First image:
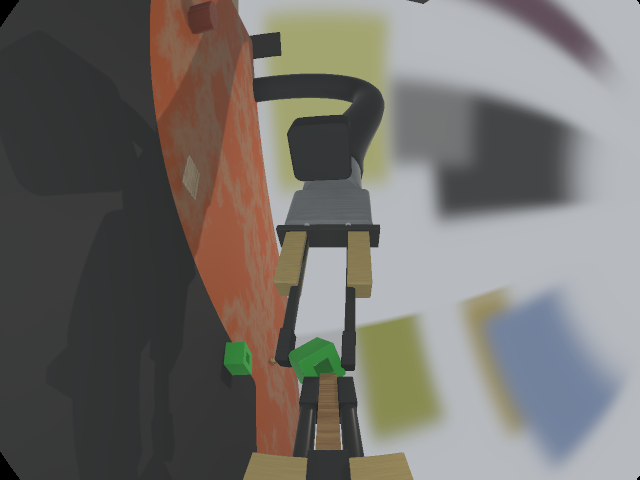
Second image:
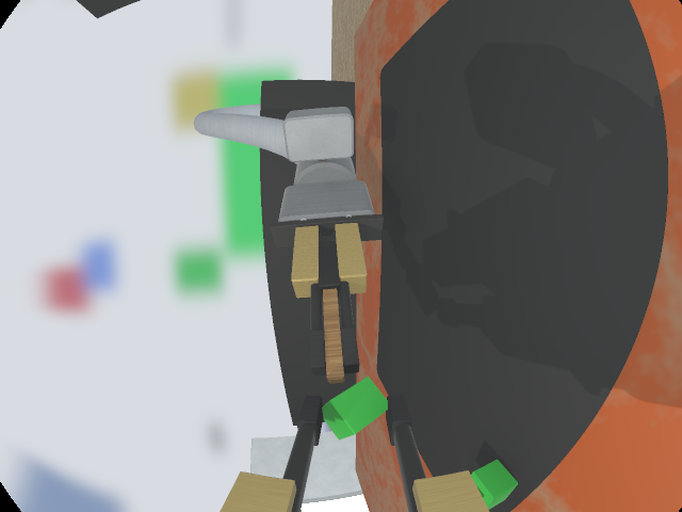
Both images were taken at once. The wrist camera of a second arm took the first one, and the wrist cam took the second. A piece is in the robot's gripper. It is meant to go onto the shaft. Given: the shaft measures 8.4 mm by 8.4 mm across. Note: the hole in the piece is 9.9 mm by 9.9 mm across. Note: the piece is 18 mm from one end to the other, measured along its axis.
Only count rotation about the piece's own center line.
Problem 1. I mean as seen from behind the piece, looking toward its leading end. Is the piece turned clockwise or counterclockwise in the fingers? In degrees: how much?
clockwise, 25 deg
